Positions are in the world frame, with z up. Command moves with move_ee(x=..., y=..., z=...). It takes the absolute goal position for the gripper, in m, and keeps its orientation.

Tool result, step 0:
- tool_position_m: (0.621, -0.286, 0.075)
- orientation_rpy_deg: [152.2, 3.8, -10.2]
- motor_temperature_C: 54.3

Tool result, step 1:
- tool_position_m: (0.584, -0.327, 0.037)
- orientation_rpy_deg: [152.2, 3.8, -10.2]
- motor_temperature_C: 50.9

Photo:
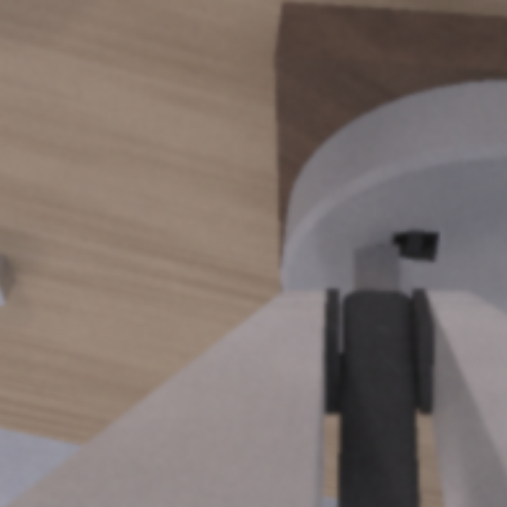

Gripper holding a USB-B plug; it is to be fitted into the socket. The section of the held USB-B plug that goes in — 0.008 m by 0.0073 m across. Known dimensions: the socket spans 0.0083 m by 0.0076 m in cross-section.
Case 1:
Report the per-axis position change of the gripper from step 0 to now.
(-0.037, -0.041, -0.038)
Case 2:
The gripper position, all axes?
(0.584, -0.327, 0.037)
